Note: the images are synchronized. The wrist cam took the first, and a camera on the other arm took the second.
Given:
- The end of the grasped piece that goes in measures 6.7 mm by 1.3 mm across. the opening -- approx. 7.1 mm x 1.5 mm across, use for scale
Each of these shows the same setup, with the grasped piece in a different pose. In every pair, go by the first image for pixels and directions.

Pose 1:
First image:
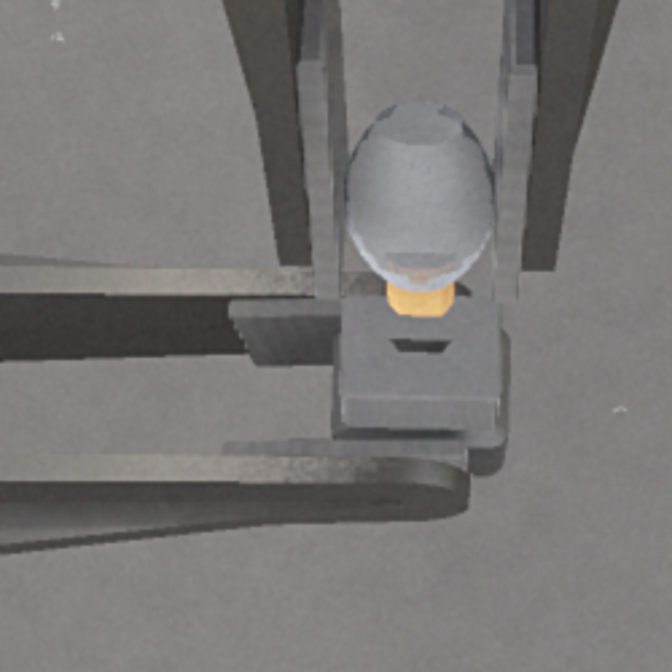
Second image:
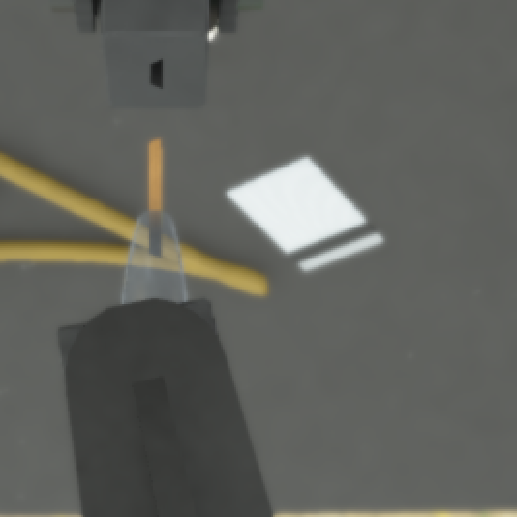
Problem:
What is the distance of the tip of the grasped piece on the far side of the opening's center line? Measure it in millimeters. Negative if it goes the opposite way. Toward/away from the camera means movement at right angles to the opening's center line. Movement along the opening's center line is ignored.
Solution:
0.0
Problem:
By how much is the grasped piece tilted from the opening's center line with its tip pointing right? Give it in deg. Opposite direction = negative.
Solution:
0
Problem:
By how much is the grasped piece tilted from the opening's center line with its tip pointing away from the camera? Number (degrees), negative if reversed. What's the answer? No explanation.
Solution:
0
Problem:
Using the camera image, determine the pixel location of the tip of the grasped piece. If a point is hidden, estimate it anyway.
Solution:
[420, 309]
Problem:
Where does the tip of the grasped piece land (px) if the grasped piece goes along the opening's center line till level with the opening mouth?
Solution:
[420, 346]
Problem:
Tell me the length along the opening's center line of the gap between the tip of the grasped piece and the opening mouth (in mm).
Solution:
9.6 mm

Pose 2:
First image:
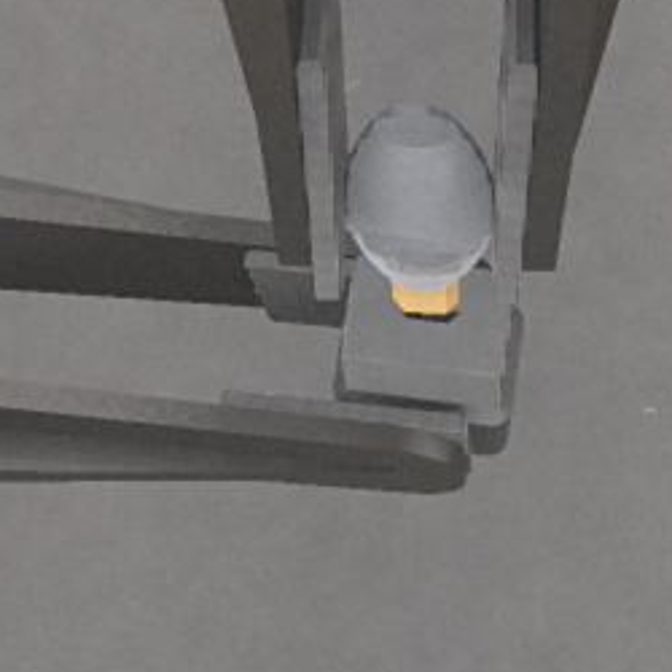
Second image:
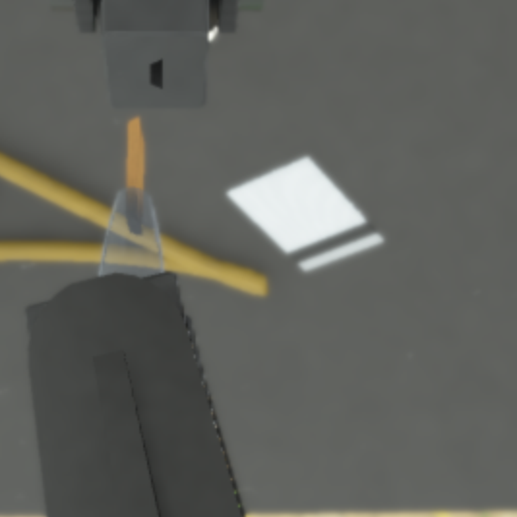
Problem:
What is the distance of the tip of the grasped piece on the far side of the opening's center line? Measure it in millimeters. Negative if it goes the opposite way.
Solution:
-2.2
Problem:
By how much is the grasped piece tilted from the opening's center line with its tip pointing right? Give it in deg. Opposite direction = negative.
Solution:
1
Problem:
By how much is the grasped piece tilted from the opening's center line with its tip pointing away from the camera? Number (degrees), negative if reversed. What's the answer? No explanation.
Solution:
1
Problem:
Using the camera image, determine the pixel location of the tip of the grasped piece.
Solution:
[425, 306]
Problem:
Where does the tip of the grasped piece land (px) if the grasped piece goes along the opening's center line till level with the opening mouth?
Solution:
[425, 334]
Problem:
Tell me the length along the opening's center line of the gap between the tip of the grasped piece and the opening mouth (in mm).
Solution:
7.1 mm

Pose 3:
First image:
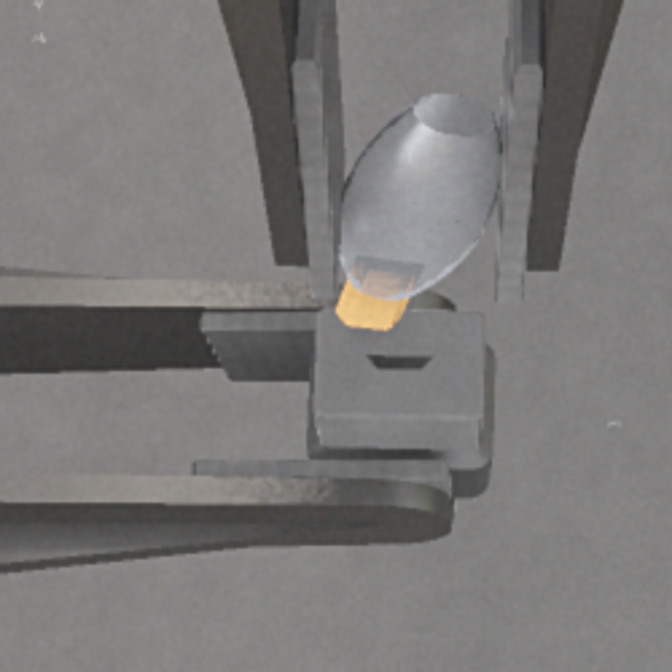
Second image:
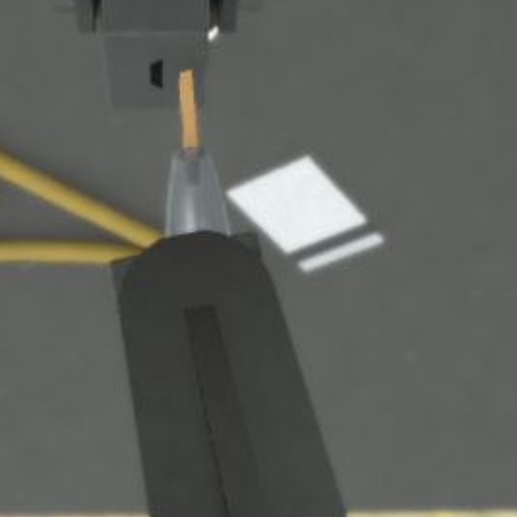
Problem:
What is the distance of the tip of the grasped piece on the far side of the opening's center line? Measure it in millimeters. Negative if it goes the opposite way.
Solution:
3.6
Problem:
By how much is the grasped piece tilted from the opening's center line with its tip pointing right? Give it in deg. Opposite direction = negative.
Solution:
-14
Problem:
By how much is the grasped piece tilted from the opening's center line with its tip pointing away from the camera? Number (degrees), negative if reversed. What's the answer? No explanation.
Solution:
-3
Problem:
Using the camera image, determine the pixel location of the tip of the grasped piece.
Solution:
[366, 322]
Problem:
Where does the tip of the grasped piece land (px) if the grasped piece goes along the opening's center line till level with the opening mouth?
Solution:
[367, 331]
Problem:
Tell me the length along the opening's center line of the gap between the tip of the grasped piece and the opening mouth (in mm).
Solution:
2.3 mm
